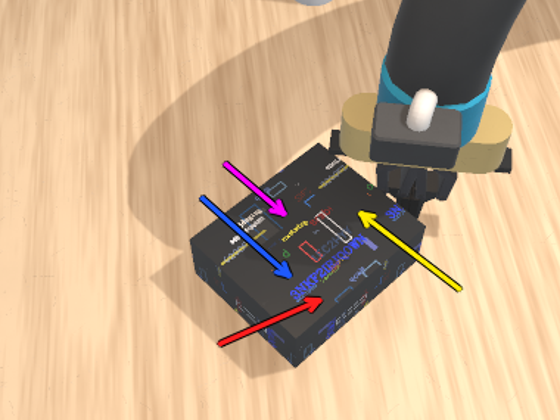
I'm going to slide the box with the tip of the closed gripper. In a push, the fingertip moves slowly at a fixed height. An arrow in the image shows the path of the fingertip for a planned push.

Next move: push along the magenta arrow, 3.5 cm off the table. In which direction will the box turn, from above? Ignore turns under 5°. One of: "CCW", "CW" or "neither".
neither
